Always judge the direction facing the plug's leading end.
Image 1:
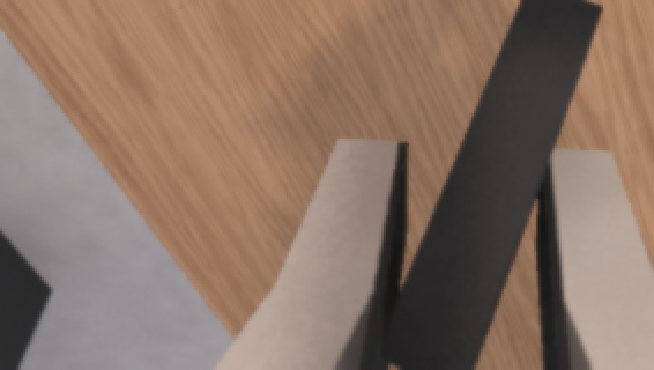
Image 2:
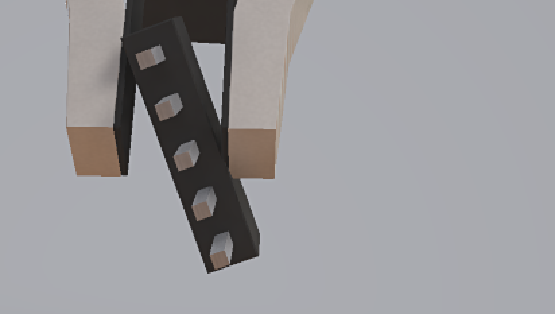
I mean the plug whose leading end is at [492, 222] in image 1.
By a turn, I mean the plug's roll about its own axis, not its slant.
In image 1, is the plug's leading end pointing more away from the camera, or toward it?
away
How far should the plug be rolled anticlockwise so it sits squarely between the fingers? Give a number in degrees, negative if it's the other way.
-21
